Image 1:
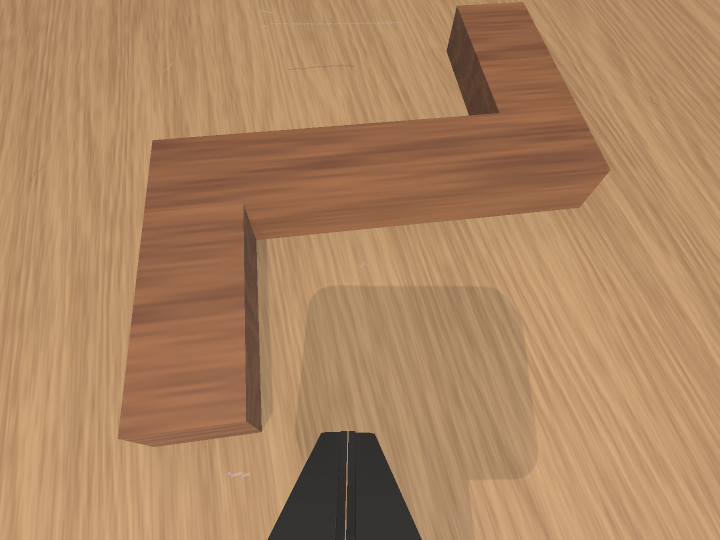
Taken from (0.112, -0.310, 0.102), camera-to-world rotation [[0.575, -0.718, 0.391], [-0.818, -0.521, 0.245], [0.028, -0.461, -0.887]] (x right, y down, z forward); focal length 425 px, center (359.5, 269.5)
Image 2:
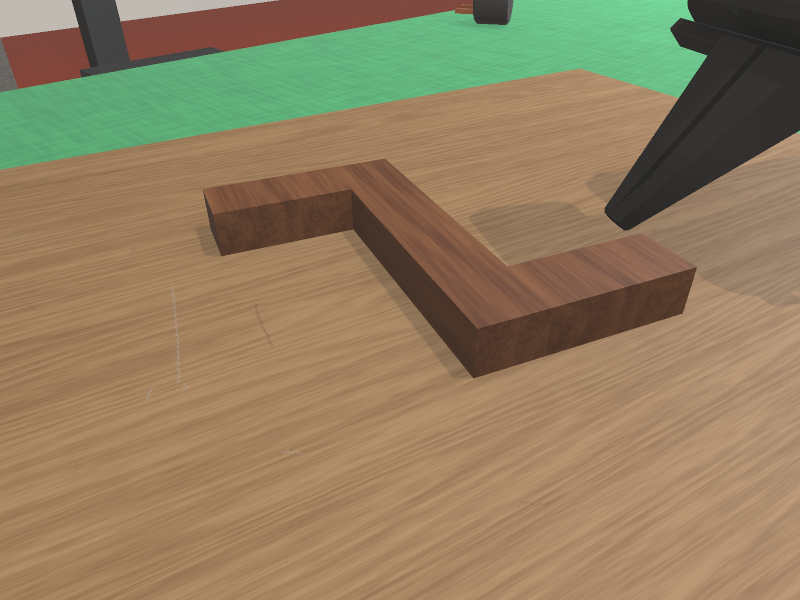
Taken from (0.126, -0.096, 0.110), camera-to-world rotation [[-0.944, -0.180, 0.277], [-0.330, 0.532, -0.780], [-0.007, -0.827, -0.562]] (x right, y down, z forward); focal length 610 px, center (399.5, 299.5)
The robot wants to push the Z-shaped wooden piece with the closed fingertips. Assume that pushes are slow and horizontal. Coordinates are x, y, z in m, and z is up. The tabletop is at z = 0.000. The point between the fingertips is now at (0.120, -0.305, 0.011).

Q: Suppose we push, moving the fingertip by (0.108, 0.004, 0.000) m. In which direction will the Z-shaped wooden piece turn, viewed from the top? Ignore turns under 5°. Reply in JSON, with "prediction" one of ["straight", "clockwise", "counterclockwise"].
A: {"prediction": "counterclockwise"}

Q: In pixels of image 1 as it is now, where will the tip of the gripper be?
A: (548, 119)

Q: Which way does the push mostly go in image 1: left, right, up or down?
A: up

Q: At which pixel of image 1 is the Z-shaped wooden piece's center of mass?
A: (378, 176)
